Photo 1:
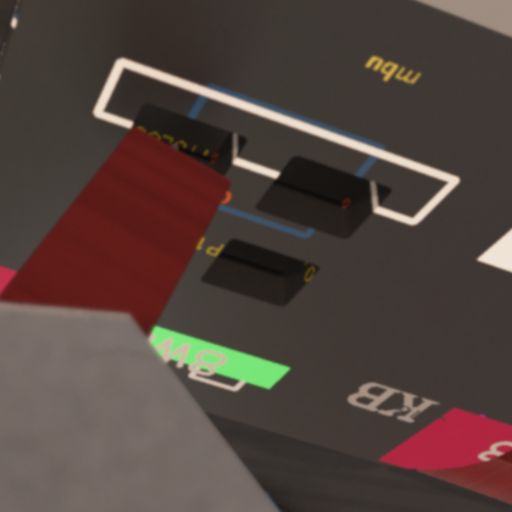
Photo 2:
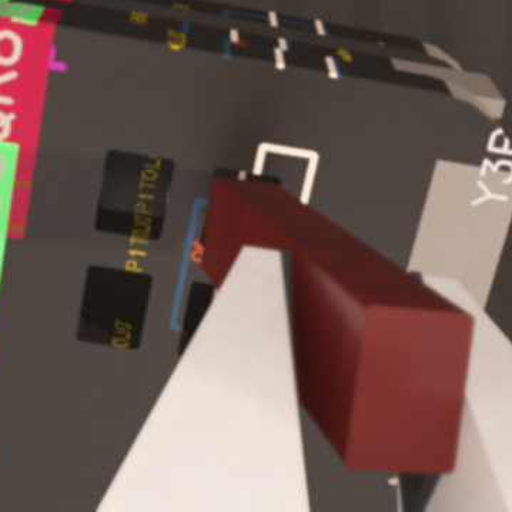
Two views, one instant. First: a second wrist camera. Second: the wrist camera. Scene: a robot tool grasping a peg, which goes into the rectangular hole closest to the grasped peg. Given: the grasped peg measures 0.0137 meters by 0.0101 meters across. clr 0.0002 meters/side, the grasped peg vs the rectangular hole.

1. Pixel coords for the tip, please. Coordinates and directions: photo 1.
[164, 185]
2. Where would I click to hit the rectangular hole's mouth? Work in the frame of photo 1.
[179, 150]
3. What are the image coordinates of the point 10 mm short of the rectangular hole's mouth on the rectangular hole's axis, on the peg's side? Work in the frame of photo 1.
[175, 206]
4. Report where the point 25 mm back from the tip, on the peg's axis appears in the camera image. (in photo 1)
[92, 294]
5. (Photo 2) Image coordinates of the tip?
[239, 226]
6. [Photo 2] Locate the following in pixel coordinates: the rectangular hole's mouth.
[239, 212]
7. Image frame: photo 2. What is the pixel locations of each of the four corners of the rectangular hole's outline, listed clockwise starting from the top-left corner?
[214, 166], [282, 177], [263, 257], [198, 247]
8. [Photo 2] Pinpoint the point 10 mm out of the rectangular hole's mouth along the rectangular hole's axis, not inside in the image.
[241, 246]
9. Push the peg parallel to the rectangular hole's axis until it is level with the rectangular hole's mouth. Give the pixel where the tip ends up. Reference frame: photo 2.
[239, 204]
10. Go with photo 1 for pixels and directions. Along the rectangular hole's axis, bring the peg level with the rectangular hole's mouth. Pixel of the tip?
[167, 149]
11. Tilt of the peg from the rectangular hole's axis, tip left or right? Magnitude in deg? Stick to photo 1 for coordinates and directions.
Right, 14 degrees
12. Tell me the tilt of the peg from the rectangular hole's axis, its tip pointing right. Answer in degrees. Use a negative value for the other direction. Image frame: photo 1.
14
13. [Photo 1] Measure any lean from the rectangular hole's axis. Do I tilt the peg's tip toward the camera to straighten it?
Yes.
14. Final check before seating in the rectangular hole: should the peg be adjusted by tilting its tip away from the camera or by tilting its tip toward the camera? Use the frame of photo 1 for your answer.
It should be adjusted by tilting its tip 15° toward the camera.
